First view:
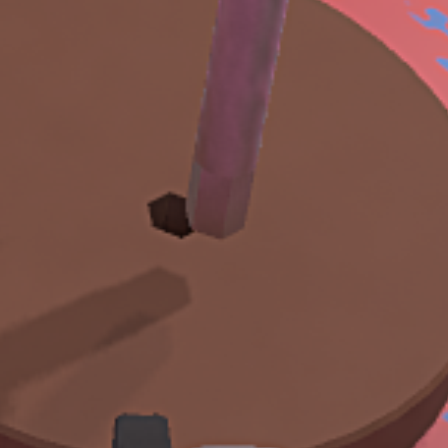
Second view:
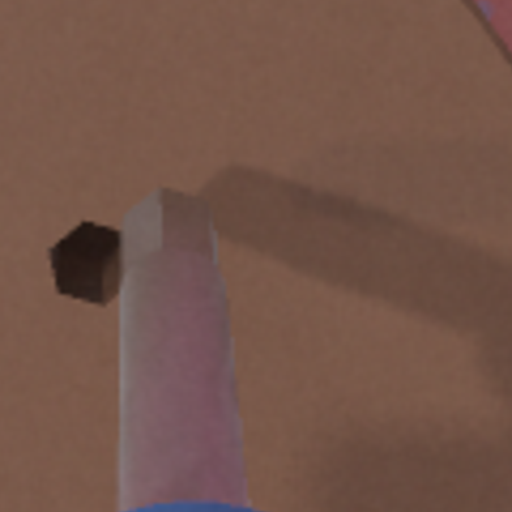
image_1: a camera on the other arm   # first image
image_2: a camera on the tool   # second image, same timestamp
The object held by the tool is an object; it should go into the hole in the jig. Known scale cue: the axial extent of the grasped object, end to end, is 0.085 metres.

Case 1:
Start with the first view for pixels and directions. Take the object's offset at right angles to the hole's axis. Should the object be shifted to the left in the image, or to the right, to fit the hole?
It should be shifted to the left.
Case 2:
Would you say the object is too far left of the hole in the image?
No
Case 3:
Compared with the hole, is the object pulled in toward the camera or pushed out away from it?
Pulled in
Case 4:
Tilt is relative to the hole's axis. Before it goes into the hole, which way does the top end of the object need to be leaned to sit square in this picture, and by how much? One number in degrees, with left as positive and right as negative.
-3°
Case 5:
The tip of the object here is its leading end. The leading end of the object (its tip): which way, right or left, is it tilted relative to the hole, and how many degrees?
Right, 3°
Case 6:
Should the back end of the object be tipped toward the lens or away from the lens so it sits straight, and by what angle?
Toward the lens, 3°
